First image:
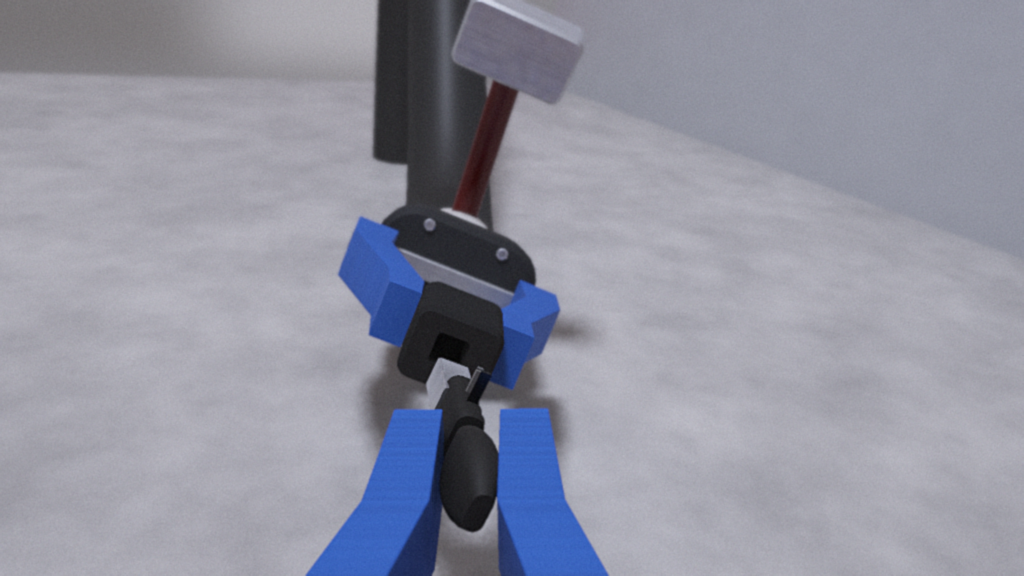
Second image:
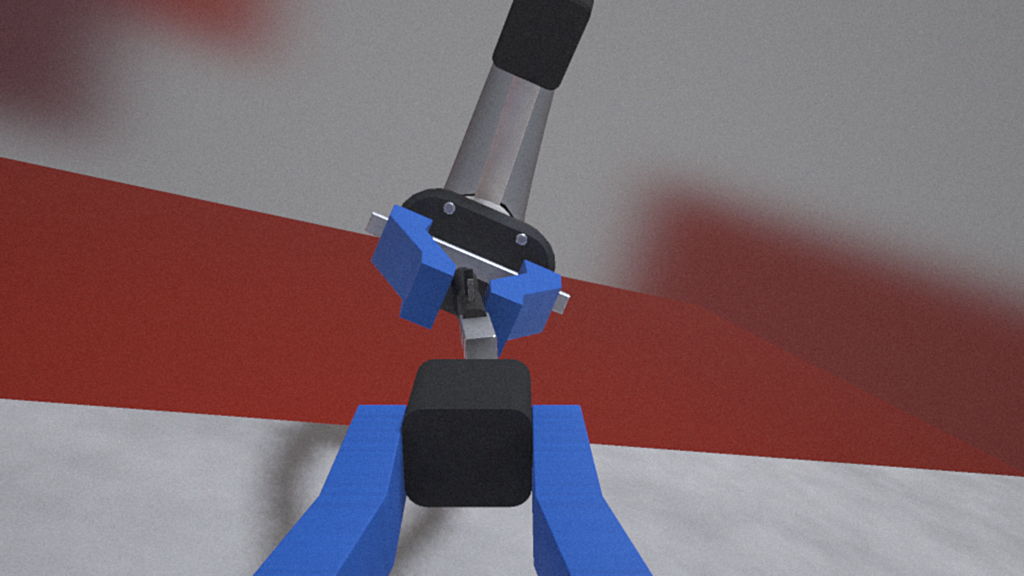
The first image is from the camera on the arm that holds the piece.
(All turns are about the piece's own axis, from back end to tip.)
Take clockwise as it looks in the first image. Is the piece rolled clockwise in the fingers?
yes
